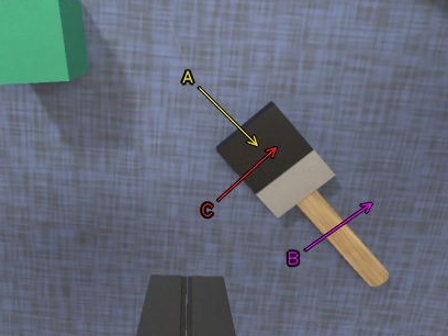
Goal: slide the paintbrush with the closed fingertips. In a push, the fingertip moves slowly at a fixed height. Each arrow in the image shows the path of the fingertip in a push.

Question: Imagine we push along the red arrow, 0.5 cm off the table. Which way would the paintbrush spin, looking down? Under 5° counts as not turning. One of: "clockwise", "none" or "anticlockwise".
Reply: clockwise
